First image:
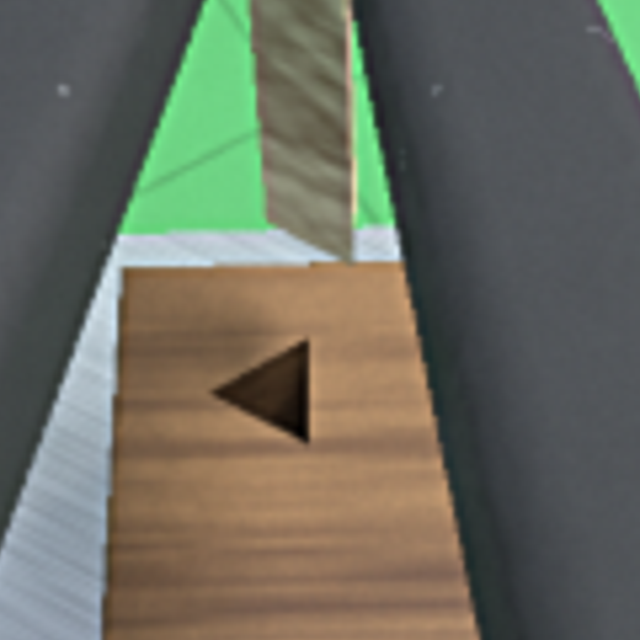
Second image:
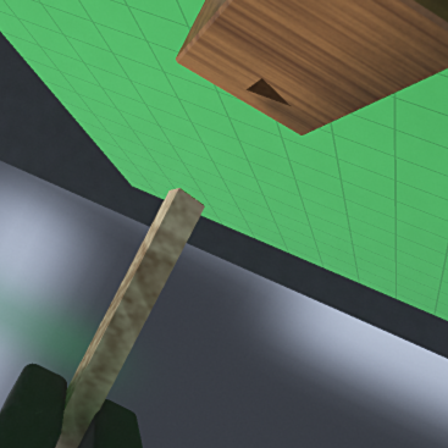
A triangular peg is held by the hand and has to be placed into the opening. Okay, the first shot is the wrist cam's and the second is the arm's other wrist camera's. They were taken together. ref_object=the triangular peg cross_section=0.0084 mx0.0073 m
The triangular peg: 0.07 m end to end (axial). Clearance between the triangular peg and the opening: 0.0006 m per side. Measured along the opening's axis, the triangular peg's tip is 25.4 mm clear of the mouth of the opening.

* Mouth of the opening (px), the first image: (276, 391)
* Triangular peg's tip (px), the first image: (325, 224)
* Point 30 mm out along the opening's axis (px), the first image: (261, 213)
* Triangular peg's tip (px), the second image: (184, 194)
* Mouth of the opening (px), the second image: (266, 91)
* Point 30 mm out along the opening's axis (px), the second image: (197, 225)
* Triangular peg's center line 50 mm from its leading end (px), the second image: (71, 414)
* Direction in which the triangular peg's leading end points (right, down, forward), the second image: [0.46, -0.89, -0.06]
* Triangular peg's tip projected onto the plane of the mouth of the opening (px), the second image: (242, 80)
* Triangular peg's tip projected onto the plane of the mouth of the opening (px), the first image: (333, 373)
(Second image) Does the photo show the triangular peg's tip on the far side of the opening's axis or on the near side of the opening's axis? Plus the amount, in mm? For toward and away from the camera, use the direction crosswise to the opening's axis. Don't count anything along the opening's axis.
Far side, 0.6 mm
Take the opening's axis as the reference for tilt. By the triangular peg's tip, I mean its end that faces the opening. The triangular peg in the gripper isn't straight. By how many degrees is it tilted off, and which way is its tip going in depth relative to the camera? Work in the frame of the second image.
2°, tip toward the camera
